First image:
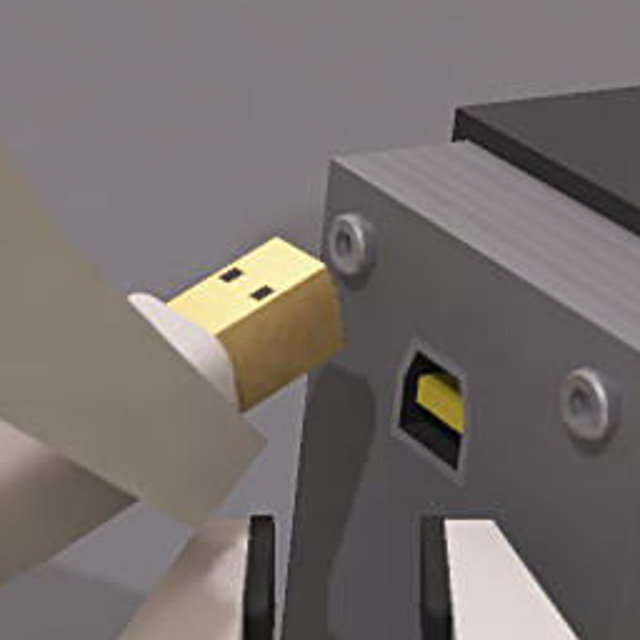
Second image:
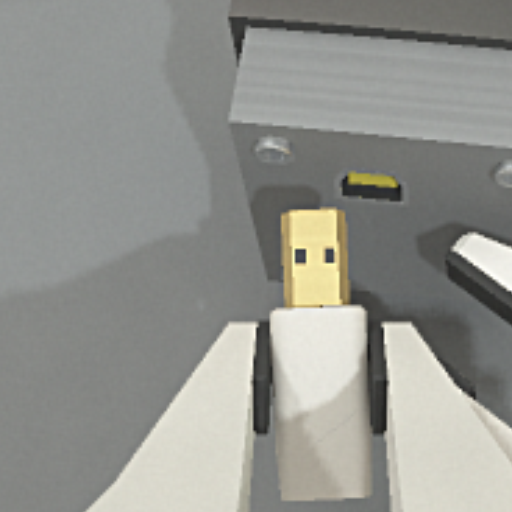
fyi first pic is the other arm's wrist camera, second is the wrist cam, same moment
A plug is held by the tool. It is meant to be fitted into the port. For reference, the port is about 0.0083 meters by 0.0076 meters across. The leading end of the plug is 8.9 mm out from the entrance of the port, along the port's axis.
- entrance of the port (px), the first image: (433, 407)
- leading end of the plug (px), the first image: (307, 288)
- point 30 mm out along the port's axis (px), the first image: (93, 477)
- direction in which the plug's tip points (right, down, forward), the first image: [0.73, -0.48, 0.49]
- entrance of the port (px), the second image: (371, 186)
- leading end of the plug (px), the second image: (313, 213)
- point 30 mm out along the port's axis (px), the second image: (343, 402)
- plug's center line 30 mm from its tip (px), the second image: (324, 455)
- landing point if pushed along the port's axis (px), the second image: (322, 150)
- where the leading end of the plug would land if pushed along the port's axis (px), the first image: (402, 272)
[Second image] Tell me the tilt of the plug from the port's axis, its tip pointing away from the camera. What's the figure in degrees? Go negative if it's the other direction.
-16
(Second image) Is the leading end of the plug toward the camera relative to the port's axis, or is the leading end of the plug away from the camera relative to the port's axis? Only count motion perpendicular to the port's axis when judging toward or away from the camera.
toward
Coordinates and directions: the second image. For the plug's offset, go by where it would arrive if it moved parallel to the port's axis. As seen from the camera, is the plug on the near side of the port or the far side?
near
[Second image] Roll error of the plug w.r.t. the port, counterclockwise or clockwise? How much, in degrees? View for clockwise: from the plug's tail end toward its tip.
clockwise, 4 degrees
